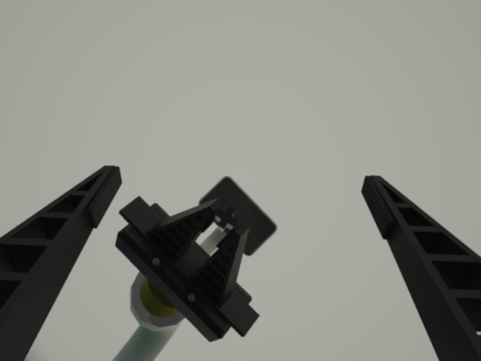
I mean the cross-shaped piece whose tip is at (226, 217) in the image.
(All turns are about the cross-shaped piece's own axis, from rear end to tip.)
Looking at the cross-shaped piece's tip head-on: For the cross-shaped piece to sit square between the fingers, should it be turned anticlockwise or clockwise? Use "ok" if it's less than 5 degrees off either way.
clockwise

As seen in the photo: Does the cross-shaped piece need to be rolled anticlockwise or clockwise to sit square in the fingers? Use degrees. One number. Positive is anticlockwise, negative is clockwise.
-12

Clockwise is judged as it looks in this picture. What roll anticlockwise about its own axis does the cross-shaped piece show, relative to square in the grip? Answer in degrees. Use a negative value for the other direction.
12

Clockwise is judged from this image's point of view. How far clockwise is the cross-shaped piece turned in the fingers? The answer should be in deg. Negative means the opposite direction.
-12
